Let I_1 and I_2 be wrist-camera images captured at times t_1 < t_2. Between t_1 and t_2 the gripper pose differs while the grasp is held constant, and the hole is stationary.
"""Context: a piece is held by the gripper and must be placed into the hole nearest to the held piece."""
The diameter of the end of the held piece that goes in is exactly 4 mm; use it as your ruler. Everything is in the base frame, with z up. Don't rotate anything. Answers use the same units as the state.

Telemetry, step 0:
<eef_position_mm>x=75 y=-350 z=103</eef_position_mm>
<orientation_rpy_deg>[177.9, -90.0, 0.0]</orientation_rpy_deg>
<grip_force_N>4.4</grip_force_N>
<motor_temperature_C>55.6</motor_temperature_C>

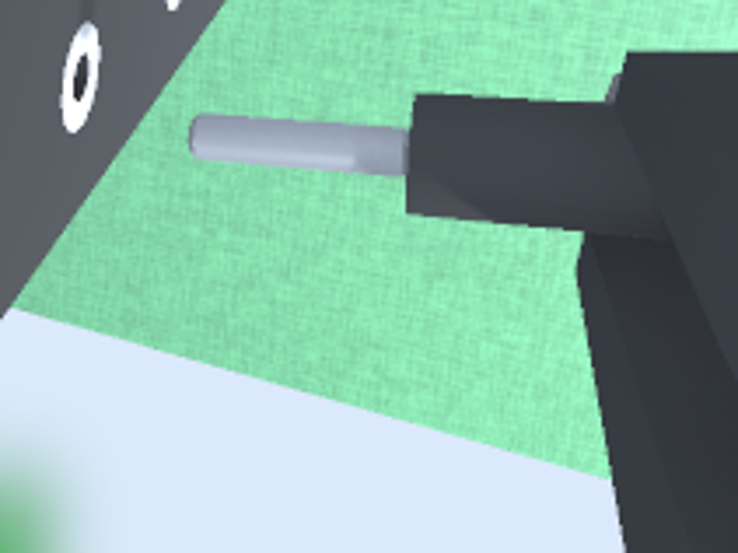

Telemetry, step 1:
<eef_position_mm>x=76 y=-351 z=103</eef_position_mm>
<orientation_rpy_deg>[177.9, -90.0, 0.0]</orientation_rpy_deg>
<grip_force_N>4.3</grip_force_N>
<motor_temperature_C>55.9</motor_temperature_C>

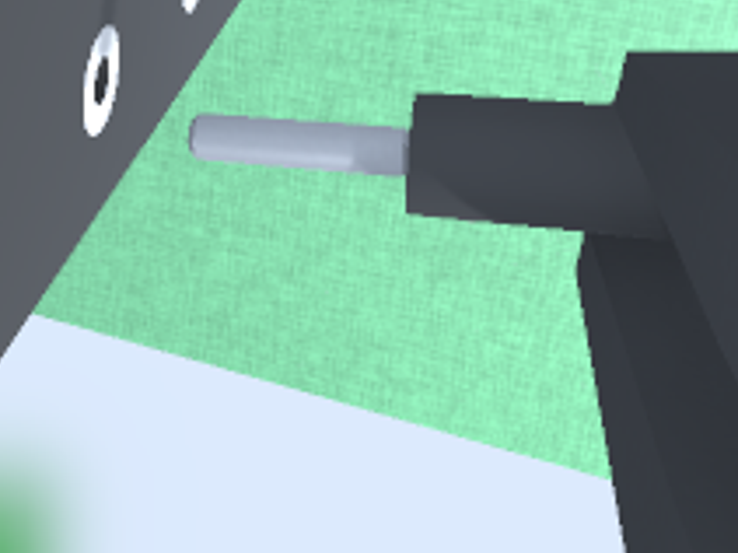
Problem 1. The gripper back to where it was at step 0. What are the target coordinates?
x=75 y=-350 z=103
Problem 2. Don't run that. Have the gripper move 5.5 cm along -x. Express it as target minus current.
x=-55 y=0 z=0
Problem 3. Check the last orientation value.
[177.9, -90.0, 0.0]
